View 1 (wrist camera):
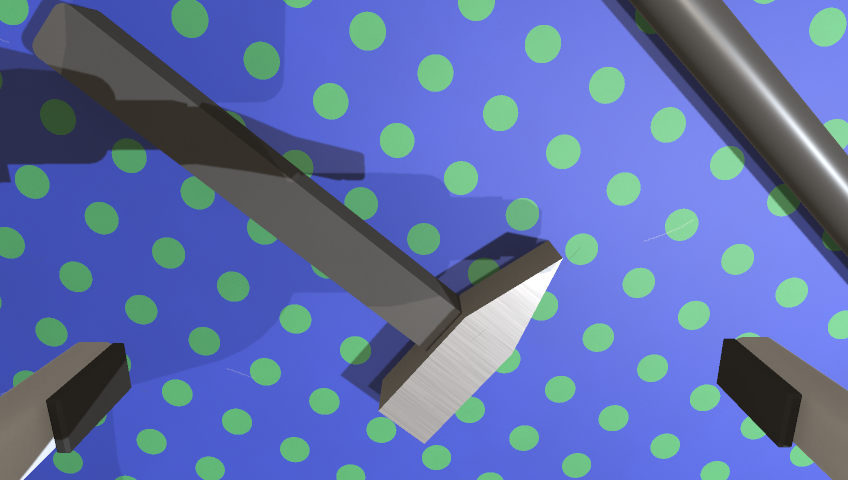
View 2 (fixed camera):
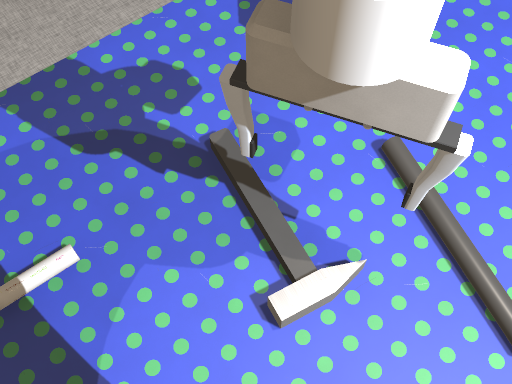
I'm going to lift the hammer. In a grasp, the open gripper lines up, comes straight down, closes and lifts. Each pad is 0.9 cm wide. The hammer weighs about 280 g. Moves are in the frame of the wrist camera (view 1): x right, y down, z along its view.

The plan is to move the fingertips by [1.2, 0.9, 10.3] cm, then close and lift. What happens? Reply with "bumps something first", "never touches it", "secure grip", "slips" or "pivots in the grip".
secure grip

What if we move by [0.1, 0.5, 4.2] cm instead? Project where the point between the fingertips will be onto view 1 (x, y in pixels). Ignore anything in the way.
[427, 345]

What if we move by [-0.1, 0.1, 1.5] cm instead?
[417, 350]
